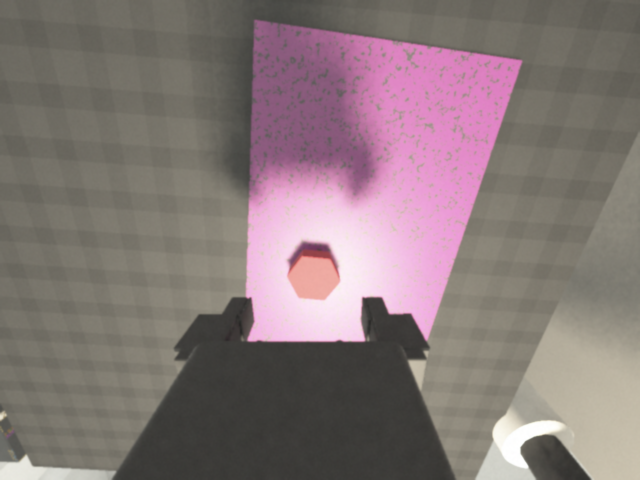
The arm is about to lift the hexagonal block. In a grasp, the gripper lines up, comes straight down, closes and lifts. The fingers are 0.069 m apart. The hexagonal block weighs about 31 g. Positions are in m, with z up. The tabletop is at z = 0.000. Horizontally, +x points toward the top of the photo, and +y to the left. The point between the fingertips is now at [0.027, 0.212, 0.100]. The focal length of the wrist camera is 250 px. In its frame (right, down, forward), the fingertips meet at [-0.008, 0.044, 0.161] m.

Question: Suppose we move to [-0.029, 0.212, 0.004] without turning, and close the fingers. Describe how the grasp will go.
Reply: A finger catches its edge, and pushes it aside.

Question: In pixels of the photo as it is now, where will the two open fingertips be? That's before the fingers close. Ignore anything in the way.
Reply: [281, 299] and [345, 299]

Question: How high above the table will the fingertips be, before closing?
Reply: 0.004 m

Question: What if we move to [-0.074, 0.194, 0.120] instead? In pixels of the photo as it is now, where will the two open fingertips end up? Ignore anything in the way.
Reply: [284, 446] and [382, 446]

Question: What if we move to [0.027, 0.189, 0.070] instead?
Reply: [294, 285] and [386, 285]
